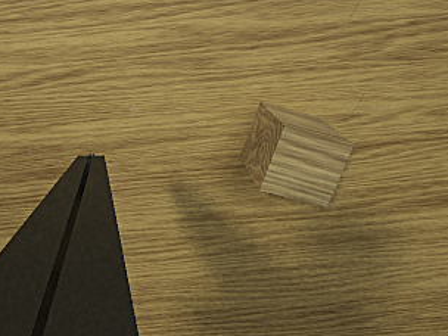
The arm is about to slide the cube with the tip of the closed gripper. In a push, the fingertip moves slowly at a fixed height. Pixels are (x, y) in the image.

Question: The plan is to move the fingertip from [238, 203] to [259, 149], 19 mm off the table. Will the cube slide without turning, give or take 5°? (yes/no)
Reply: no
